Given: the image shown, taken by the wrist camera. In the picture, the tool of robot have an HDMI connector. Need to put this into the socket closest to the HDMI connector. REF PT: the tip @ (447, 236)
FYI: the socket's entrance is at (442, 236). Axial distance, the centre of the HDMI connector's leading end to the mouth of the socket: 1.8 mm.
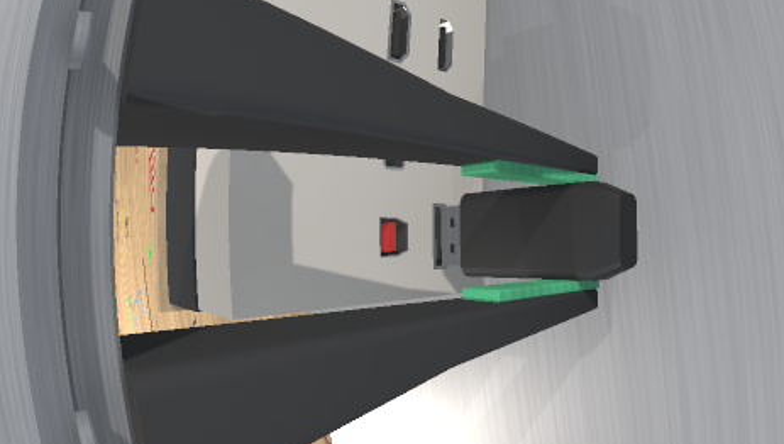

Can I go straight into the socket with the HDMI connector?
Yes. It's lined up and straight, so push it straight in.
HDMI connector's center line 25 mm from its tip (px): (525, 233)
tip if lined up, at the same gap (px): (447, 236)
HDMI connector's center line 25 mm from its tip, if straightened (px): (525, 233)
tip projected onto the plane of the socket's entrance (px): (442, 236)
